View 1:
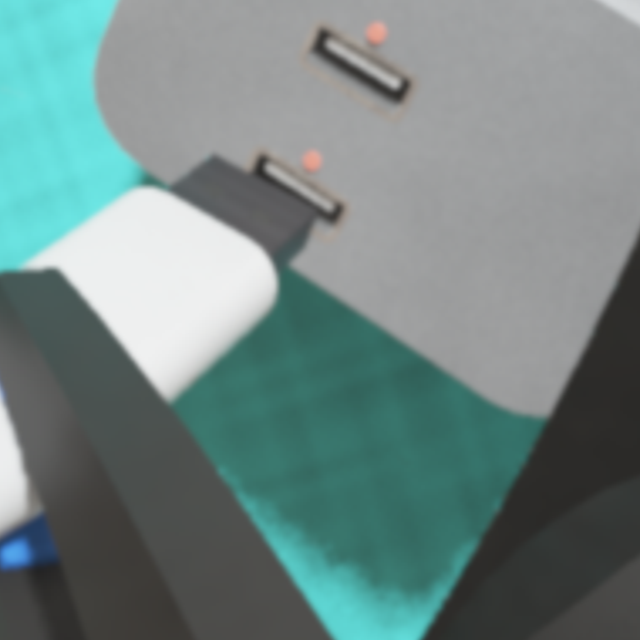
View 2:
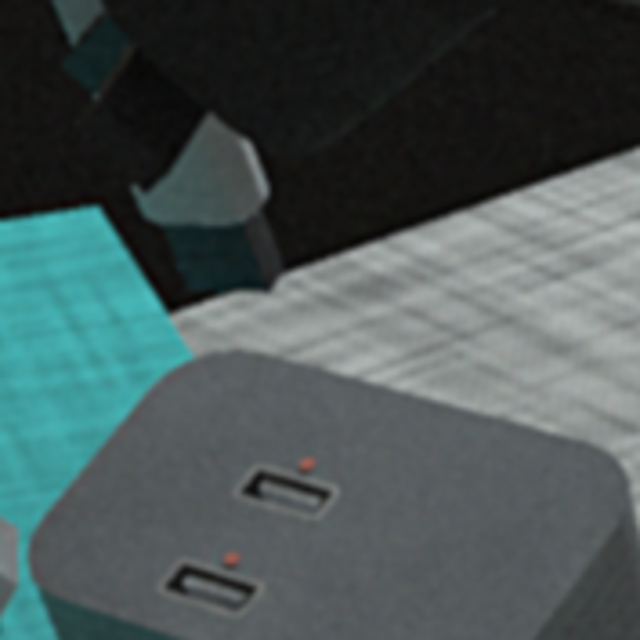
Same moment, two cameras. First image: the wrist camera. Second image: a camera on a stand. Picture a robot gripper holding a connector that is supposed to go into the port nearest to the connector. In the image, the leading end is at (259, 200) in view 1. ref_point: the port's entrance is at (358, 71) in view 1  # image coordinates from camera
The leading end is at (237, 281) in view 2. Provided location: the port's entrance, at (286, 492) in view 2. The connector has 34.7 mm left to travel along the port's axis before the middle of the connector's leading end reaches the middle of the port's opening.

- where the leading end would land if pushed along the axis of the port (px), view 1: (373, 56)

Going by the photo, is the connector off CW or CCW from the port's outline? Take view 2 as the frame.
It's off 9° CCW.

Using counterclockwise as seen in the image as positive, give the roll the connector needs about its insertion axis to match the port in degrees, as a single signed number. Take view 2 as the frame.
-9
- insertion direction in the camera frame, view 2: [0.27, 0.60, 0.75]
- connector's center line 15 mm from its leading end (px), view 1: (179, 266)
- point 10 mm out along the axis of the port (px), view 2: (268, 437)
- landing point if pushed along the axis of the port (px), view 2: (301, 481)
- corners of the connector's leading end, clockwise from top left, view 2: (204, 268), (286, 271), (270, 295), (189, 291)
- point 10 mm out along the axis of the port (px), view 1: (329, 108)

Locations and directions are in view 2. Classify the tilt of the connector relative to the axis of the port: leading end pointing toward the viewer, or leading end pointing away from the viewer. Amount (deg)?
toward, 5°

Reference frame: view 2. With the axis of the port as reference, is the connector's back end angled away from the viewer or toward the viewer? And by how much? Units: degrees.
away, 5°
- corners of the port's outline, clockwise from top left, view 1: (320, 25), (413, 81), (394, 116), (304, 60)

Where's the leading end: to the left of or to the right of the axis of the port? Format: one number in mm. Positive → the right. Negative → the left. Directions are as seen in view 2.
2.4

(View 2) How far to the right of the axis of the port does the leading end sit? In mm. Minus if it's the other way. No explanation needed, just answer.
2.4
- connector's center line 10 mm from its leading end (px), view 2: (211, 217)

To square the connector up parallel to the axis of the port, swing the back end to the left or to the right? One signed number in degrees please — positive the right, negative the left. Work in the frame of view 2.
3

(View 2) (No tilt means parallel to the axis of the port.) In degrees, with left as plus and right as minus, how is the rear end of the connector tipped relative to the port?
+3°
